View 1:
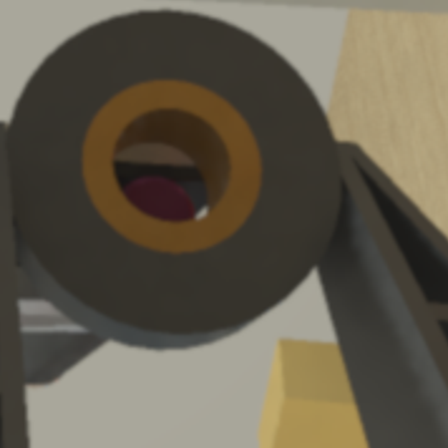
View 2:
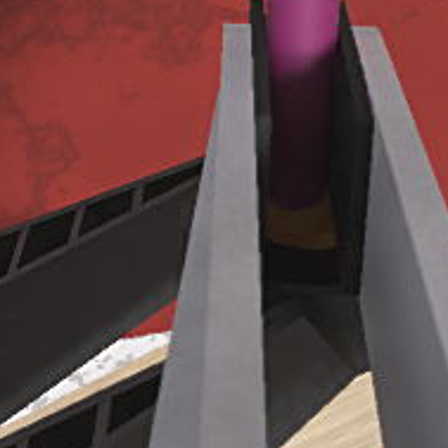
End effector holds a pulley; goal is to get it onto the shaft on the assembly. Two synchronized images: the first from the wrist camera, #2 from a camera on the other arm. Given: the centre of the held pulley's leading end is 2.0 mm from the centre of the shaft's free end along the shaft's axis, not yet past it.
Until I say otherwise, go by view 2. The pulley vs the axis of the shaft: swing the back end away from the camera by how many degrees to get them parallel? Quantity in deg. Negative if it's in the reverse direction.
3
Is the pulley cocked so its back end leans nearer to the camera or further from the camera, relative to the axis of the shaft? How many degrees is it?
3 degrees nearer
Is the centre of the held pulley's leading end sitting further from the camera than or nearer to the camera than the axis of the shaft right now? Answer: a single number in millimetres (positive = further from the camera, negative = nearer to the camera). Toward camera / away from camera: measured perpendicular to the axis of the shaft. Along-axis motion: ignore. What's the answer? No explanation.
-1
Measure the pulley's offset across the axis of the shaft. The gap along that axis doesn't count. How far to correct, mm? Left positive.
2 mm
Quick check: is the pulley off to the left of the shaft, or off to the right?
It's off to the right.
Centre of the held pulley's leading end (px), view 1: (153, 194)
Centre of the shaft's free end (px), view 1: (156, 215)
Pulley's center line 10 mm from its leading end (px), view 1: (166, 172)
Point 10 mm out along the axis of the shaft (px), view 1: (175, 195)
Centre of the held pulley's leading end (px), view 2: (306, 208)
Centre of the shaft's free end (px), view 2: (292, 192)
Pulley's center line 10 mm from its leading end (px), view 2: (303, 271)
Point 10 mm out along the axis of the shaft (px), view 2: (289, 252)
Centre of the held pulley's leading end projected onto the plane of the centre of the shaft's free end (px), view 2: (306, 196)
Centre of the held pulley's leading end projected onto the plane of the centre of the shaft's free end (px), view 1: (149, 199)
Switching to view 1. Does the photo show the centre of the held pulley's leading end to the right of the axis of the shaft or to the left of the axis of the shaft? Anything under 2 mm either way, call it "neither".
neither
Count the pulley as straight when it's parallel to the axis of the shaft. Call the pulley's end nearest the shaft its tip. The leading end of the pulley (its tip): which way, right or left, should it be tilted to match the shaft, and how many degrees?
Left, 3°
